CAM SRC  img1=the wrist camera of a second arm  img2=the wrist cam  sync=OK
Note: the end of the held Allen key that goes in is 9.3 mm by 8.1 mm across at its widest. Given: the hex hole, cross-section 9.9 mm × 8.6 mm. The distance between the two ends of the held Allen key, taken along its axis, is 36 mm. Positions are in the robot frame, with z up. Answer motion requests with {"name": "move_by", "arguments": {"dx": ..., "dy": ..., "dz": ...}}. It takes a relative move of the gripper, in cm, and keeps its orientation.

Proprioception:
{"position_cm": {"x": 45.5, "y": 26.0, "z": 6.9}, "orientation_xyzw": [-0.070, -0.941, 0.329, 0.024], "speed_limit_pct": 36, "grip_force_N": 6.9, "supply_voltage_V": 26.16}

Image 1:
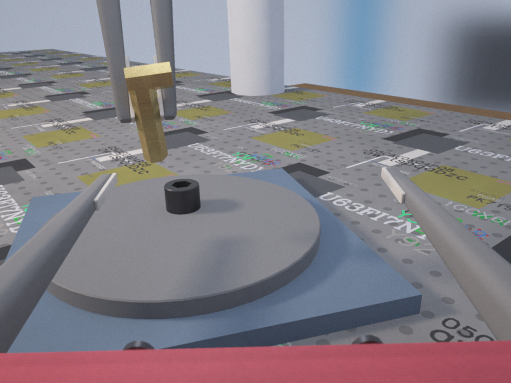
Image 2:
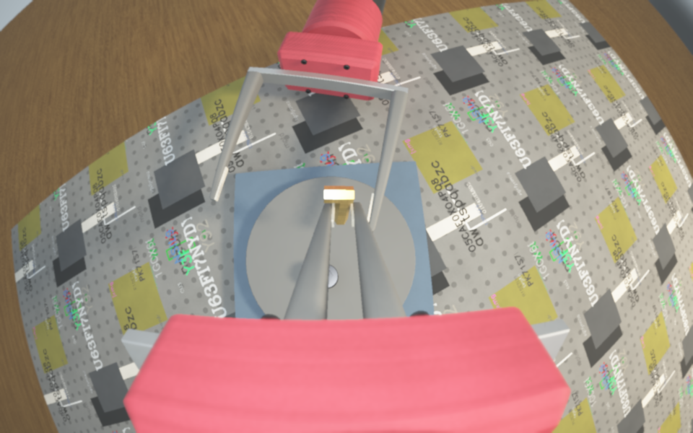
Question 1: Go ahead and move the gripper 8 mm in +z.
{"name": "move_by", "arguments": {"dx": 0.0, "dy": 0.0, "dz": 0.8}}
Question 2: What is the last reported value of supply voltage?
26.16 V
